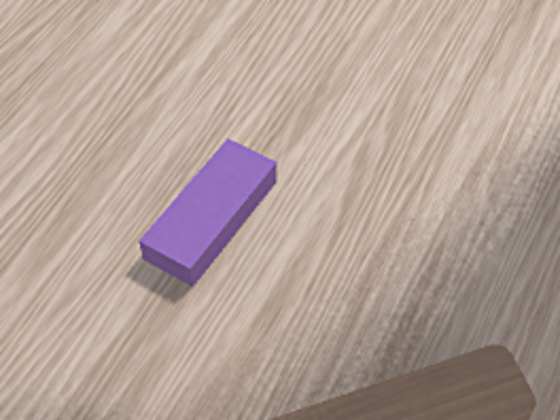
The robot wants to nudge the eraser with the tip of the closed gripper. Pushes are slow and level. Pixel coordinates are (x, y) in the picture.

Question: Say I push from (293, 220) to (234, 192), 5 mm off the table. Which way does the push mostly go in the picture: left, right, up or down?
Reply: left

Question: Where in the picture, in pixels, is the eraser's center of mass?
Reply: (211, 209)

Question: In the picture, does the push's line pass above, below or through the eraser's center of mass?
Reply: Above it

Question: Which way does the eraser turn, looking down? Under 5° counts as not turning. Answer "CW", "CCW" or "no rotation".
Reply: CCW
